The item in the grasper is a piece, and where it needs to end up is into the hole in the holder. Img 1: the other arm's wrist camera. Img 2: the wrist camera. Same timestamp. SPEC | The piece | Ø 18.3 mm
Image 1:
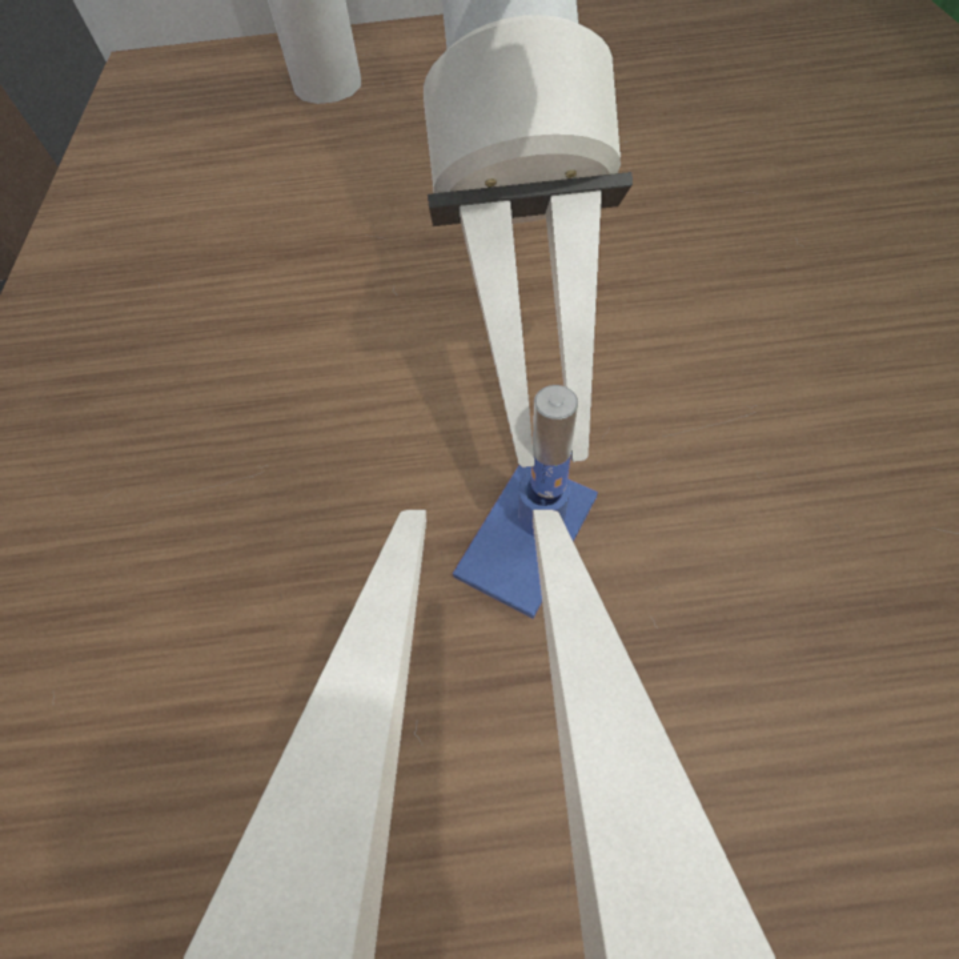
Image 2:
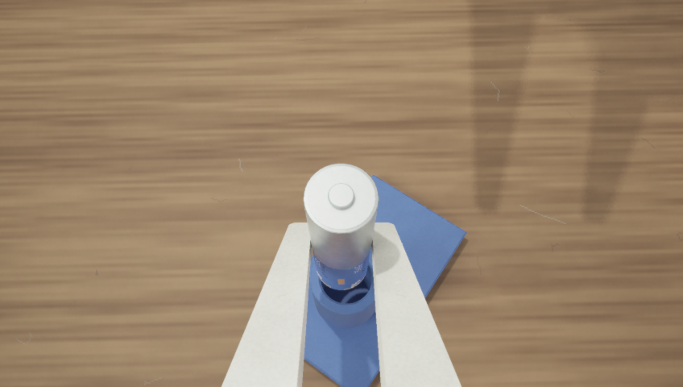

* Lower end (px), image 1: (548, 482)
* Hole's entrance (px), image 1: (544, 489)
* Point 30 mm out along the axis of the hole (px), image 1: (546, 458)
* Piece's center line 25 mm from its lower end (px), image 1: (551, 455)
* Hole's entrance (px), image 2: (346, 277)
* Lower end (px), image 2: (341, 264)
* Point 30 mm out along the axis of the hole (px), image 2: (346, 253)
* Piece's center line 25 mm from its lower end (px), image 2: (341, 244)
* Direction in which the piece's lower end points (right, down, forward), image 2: [0.00, 0.37, 0.93]
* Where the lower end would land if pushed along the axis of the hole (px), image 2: (341, 272)
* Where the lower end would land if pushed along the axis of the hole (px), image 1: (547, 492)
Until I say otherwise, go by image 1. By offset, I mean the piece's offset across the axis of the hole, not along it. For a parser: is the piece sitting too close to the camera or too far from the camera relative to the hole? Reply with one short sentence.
It is too close to the camera.
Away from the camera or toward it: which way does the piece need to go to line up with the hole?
away
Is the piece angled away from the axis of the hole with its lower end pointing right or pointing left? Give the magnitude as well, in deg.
0 deg
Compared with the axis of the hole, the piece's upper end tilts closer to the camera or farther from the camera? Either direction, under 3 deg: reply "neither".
neither
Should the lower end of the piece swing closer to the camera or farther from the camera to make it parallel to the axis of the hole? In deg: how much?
1 deg farther
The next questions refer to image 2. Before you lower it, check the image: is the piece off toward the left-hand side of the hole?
Yes
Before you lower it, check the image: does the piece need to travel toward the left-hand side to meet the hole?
No
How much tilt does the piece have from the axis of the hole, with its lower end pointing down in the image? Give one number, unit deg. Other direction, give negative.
-1
